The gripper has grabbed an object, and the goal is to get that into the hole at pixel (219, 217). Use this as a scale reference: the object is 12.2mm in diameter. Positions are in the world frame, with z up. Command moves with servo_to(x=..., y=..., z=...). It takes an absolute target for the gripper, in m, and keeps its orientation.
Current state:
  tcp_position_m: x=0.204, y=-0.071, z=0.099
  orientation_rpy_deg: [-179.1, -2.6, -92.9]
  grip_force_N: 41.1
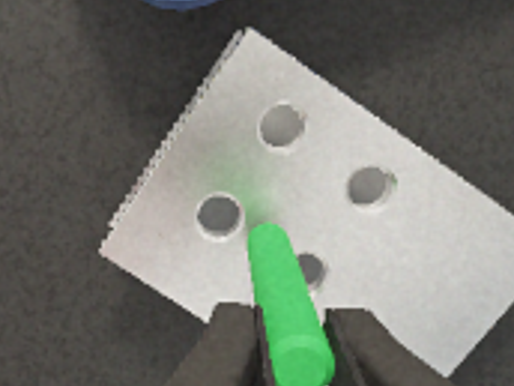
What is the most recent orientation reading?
[-179.1, -2.6, -92.9]

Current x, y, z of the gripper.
x=0.204, y=-0.071, z=0.099
